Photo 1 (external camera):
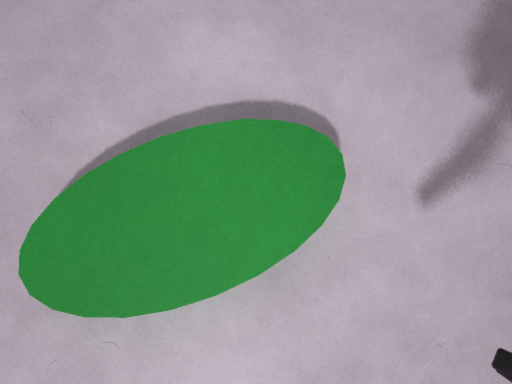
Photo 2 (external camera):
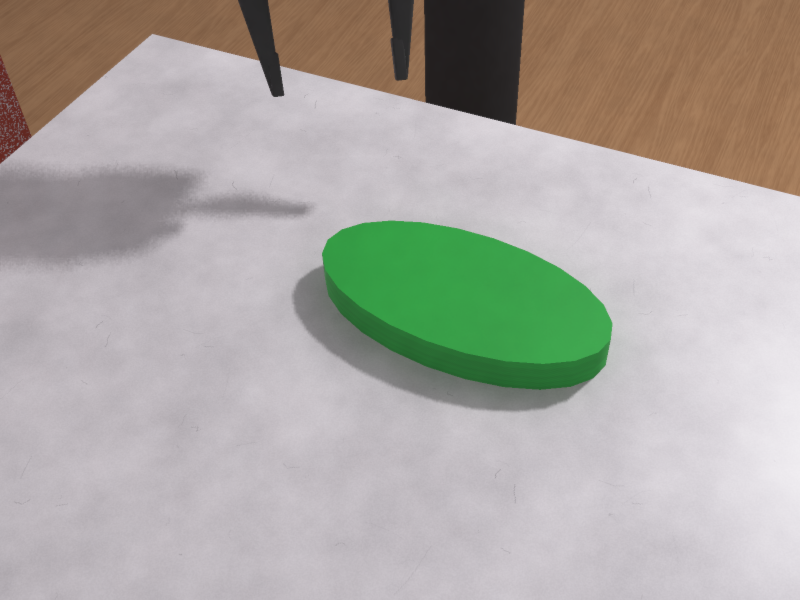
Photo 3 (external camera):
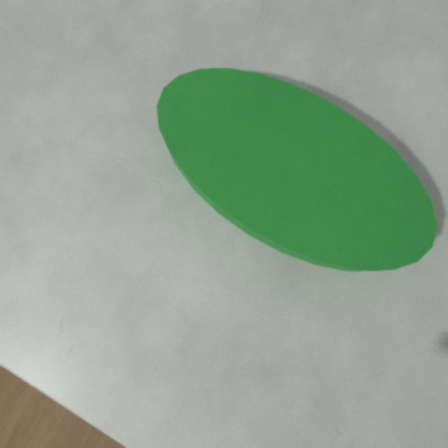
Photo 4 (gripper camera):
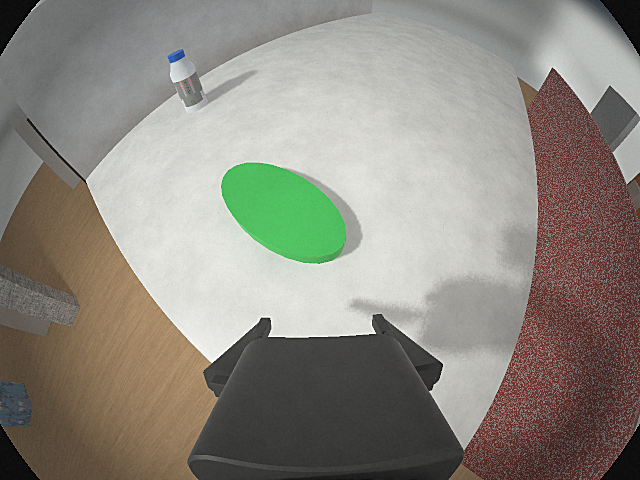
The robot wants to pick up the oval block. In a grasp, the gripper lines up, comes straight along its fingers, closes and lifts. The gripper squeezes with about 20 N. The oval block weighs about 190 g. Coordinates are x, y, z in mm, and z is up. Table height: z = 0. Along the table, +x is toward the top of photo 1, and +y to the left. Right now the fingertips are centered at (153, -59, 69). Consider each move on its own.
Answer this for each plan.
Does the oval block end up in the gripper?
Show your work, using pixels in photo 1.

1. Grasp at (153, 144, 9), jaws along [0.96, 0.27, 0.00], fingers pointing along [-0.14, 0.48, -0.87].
Open fingertips: (26, 205) and (44, 332)
Their height above the table: 9 mm
Way in: clear.
The fingers overlap it by 15 mm from their tips.
They meet a corner or a slope.
That's too steep for friction to hold.
Answer: No

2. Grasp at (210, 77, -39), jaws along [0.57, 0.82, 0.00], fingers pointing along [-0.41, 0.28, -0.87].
Open fingertips: (154, 153) and (231, 205)
Their height above the table: -39 mm
Way in: a finger hits the oval block at (275, 129).
Answer: No
